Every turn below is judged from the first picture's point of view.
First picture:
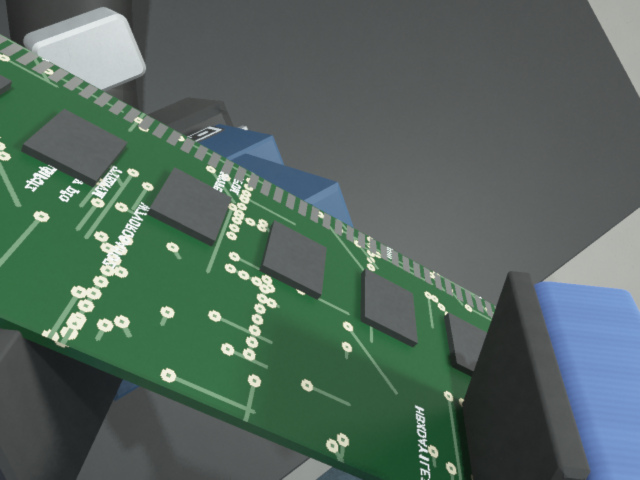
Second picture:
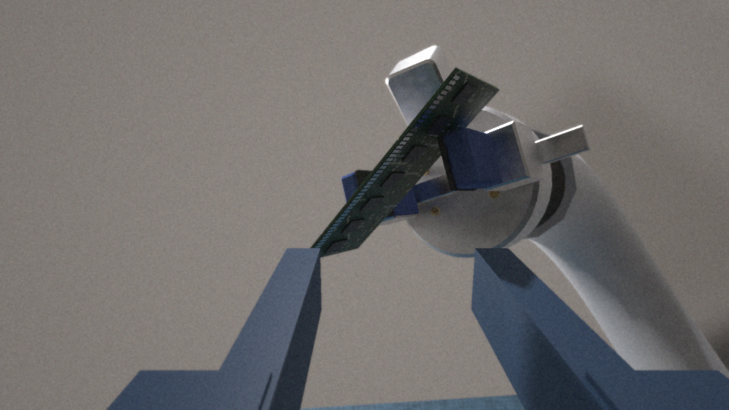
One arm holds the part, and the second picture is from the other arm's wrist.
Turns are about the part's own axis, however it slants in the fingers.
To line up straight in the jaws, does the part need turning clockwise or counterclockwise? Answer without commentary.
Counterclockwise
